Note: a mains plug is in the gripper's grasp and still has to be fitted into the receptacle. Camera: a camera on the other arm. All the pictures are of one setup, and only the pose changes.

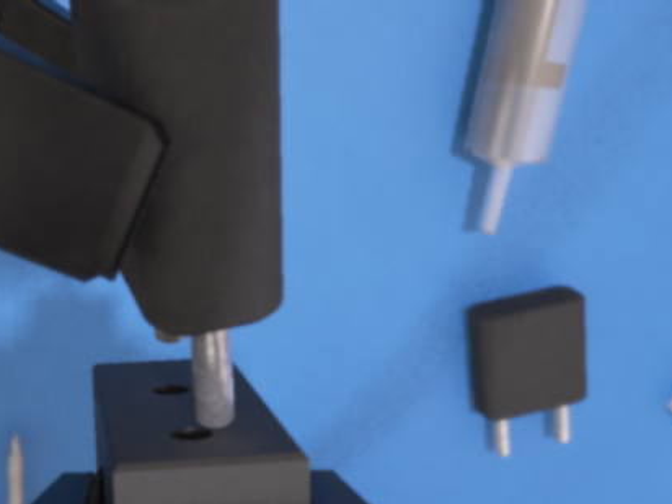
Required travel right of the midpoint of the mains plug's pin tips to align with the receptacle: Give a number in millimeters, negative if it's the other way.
-1.5
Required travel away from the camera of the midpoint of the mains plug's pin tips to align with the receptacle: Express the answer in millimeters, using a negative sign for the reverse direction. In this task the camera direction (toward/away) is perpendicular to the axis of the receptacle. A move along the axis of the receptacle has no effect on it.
-2.2
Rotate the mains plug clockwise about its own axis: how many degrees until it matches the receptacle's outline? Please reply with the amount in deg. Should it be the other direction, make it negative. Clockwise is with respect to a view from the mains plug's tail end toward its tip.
7
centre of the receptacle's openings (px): [180, 410]
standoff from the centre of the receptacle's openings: 3.7 mm

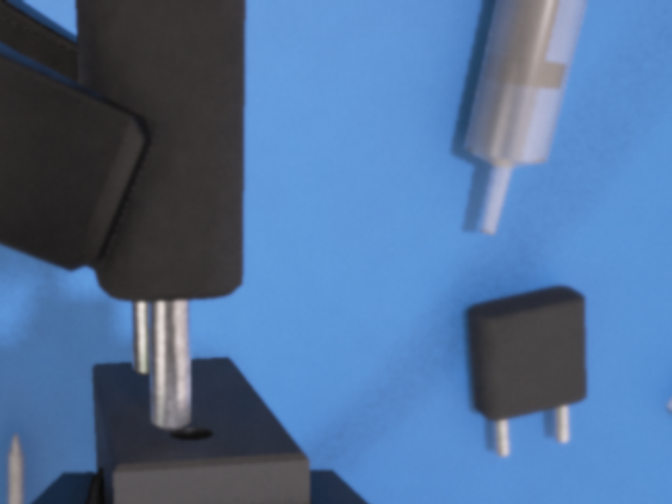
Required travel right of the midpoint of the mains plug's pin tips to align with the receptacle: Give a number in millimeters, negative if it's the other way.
2.4
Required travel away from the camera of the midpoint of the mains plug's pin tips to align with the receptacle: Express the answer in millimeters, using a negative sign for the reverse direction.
1.7
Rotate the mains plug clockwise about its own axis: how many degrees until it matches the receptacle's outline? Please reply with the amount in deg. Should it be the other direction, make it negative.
1
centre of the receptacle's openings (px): [180, 410]
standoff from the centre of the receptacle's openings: 2.3 mm
